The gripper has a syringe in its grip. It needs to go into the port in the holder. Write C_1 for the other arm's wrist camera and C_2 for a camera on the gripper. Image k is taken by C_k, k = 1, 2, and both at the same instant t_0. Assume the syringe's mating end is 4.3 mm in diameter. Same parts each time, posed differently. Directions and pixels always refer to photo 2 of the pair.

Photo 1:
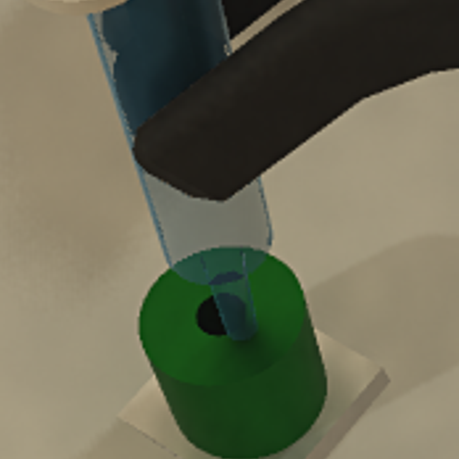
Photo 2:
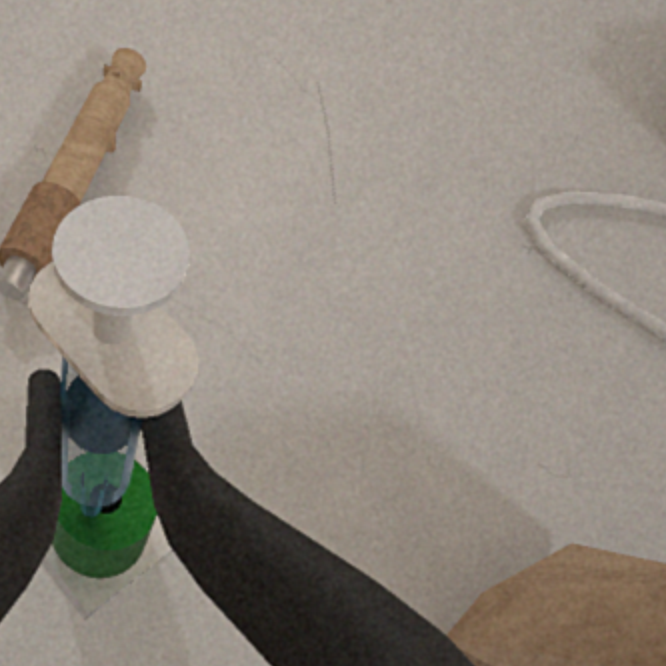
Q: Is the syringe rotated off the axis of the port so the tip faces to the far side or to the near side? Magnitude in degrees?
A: 3° to the far side
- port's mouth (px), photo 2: (105, 498)

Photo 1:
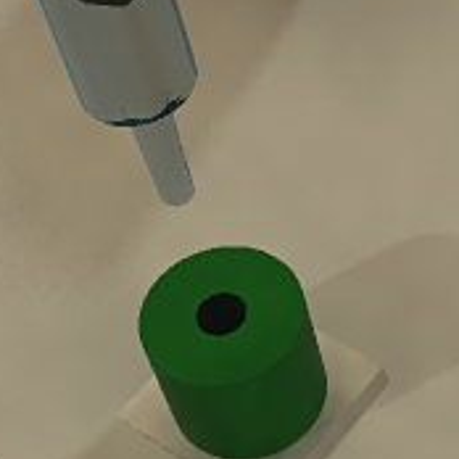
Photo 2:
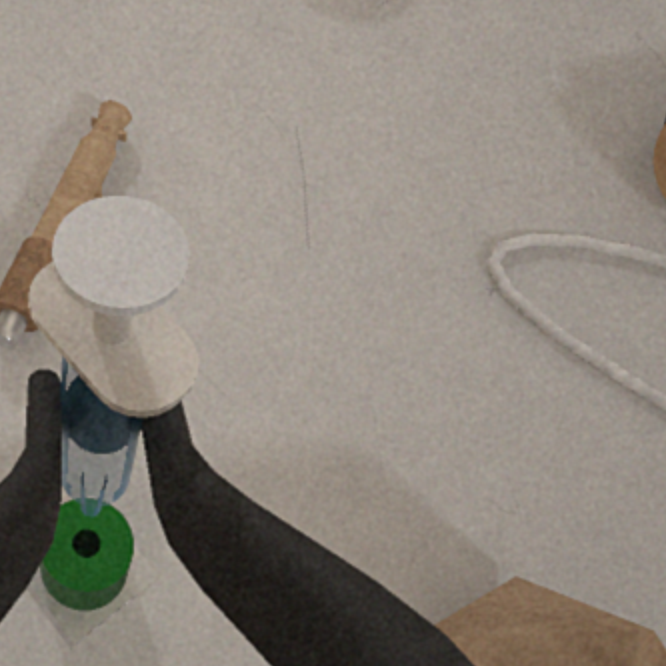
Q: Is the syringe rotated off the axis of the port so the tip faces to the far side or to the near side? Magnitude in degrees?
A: 0°
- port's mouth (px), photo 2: (86, 543)

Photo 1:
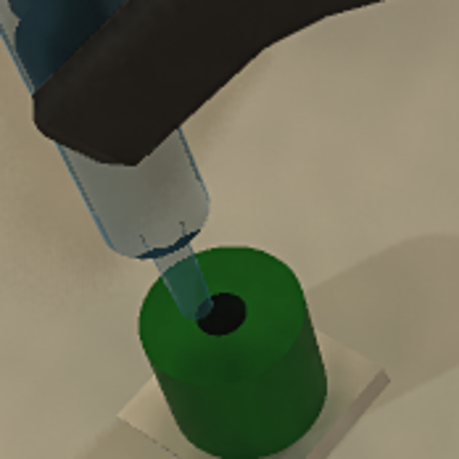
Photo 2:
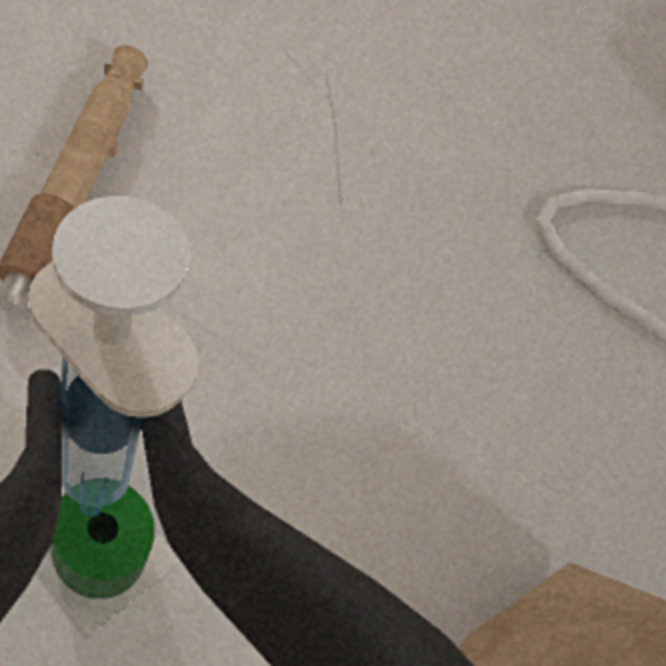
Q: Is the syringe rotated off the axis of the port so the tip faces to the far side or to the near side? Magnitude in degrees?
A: 2° to the near side
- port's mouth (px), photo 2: (102, 527)

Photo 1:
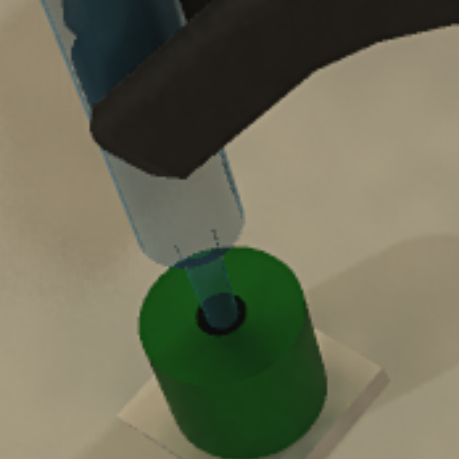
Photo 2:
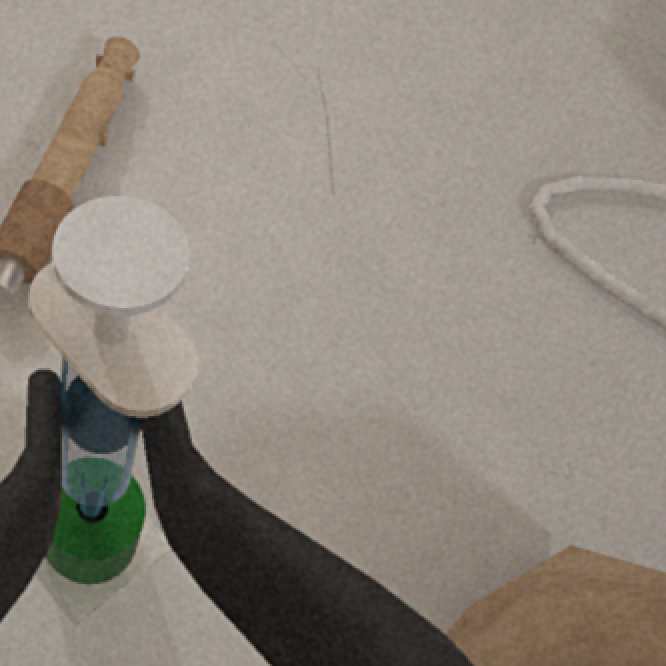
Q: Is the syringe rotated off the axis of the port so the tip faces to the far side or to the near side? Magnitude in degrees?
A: 0°
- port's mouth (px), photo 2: (92, 506)
